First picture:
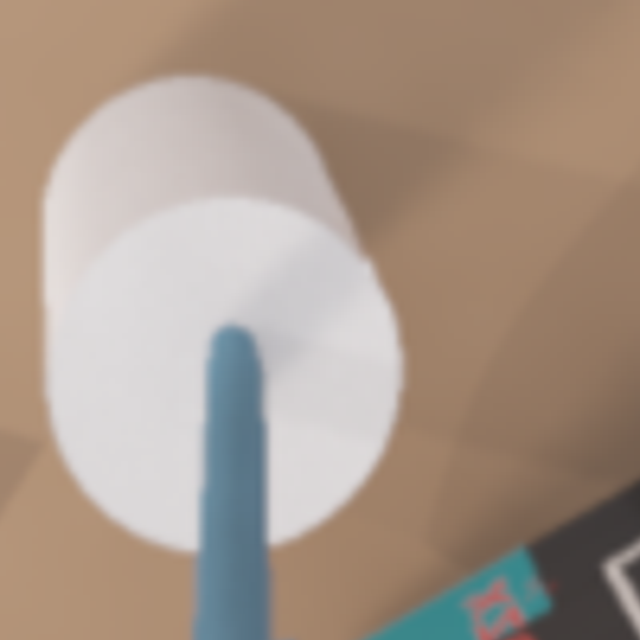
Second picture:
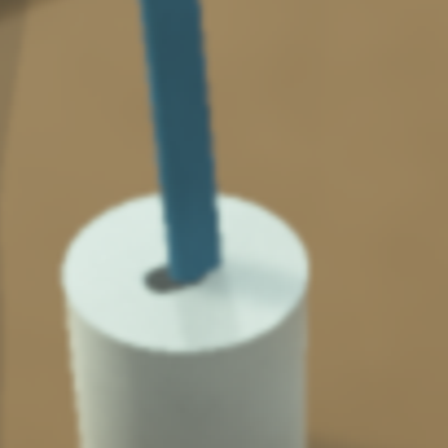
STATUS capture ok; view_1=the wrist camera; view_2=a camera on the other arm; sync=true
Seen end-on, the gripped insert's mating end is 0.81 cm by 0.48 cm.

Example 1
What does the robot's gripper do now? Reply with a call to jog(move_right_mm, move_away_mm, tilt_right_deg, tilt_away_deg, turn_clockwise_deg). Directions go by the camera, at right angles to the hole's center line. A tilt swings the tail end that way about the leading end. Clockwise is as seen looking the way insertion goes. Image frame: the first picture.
jog(-0.9, 3.0, 6, 1, 16)
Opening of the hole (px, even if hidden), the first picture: [234, 397]
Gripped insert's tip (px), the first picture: [236, 365]
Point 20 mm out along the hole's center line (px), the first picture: [258, 496]
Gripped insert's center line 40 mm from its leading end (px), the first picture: [233, 585]
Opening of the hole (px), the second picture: [174, 276]
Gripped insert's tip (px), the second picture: [196, 268]
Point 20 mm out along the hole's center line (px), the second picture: [168, 156]
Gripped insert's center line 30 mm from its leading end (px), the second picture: [176, 70]
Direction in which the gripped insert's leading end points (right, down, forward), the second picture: [0.03, 0.74, 0.67]
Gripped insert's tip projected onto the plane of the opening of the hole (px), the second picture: [196, 270]
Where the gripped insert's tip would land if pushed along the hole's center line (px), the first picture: [236, 364]

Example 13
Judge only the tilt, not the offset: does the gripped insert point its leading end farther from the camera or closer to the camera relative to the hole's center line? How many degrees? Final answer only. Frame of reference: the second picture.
Closer, 6°
